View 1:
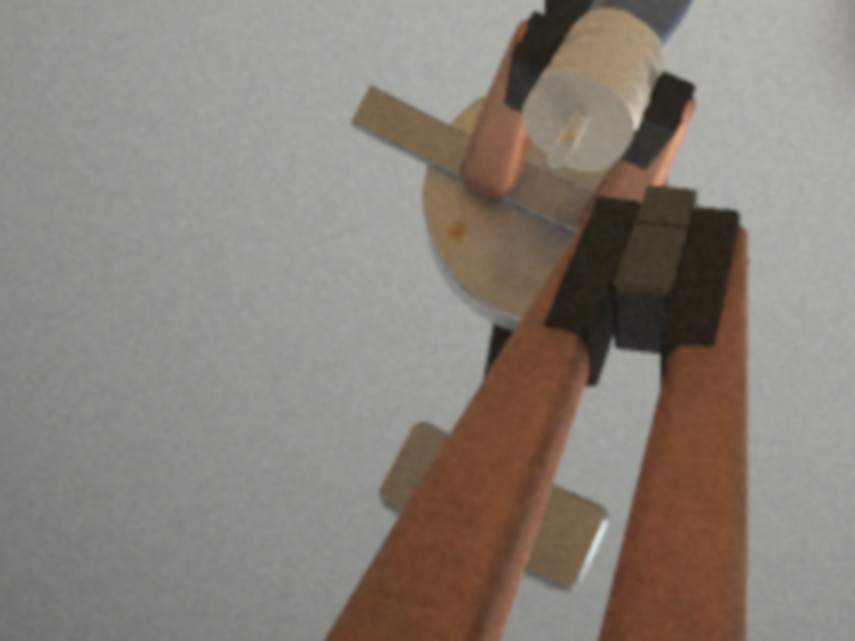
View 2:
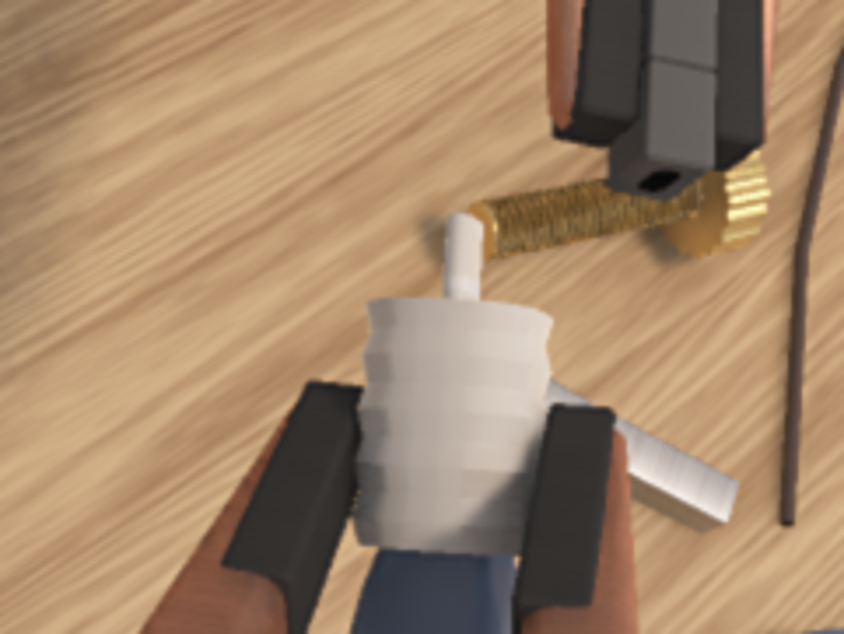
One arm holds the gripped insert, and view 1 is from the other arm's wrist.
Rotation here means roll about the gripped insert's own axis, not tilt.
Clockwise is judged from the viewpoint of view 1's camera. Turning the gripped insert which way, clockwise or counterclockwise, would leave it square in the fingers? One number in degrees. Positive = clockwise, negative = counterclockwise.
-9
